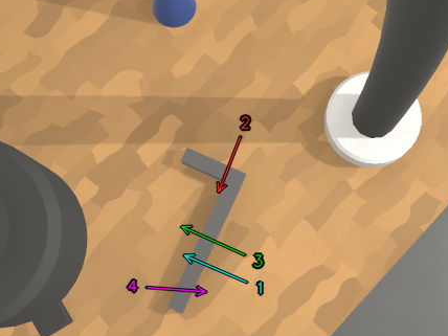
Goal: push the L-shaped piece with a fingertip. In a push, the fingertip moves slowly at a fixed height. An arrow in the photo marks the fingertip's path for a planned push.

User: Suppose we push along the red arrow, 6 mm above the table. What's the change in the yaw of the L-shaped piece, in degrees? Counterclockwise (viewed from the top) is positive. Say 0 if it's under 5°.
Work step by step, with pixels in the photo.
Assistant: The push goes from [240, 136] to [218, 191].
In the photo, it goes mostly down.
The center of mass is at [207, 221].
The push's line passes through the center of mass.
Pushing down, through the center of mass, slides it with almost no turn.
Answer: 0
